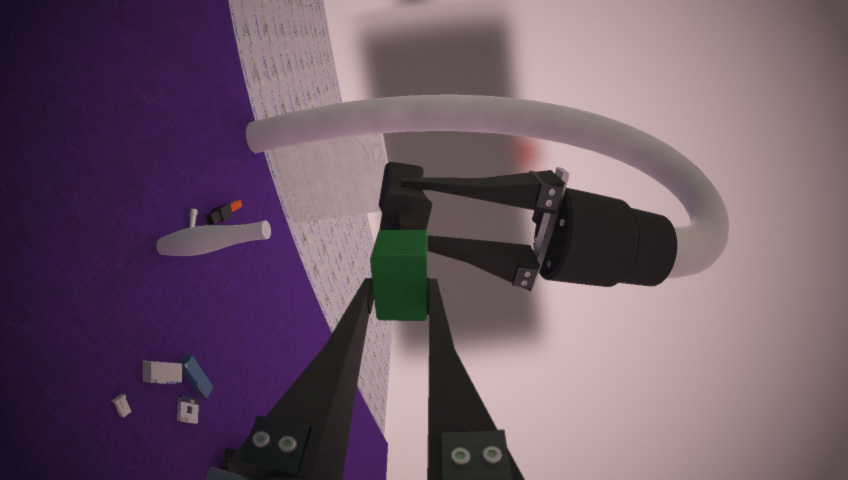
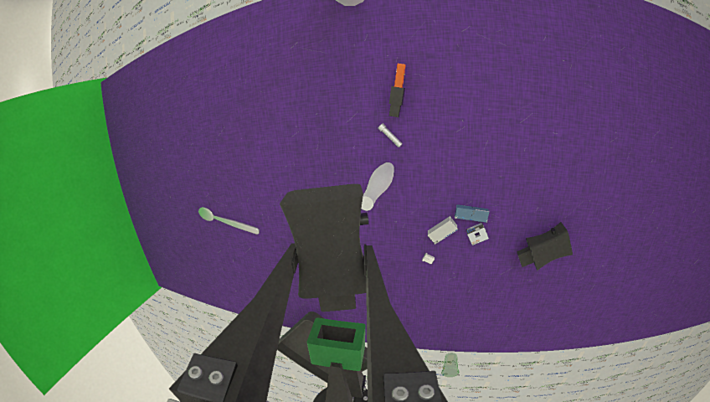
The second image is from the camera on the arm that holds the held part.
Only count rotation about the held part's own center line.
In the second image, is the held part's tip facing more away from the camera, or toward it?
away
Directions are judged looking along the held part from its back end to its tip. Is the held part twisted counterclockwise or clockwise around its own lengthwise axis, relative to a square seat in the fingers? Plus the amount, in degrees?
counterclockwise, 3°
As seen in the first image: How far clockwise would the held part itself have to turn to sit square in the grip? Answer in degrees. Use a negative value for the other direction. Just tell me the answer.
-3
